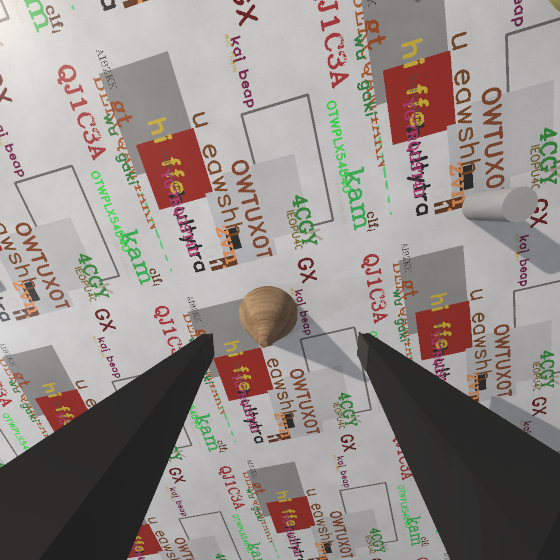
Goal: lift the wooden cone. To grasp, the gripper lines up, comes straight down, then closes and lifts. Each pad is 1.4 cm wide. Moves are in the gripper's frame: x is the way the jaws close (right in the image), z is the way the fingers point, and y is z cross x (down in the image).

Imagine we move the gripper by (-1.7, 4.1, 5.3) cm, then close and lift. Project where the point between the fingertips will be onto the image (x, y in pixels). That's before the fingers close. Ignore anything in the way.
(264, 357)

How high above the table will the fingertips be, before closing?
3.3 cm

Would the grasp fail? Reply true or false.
true

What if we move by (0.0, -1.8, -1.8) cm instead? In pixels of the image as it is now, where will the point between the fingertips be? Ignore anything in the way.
(285, 327)

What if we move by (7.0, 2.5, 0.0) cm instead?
(409, 383)

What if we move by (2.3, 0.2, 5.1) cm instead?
(316, 311)

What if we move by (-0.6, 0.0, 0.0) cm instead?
(274, 344)

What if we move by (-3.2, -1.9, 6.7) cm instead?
(243, 279)

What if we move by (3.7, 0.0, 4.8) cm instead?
(336, 310)

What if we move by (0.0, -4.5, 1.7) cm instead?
(284, 257)
